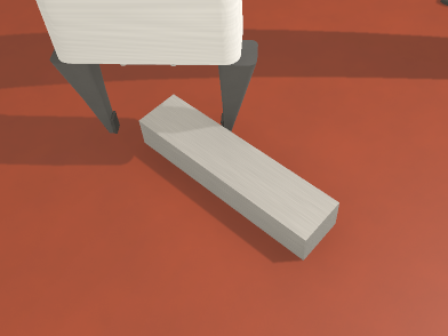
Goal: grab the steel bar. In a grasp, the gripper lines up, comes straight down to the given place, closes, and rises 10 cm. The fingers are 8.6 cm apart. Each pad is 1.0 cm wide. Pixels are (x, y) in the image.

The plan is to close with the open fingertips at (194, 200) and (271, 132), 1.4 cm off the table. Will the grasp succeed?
Yes
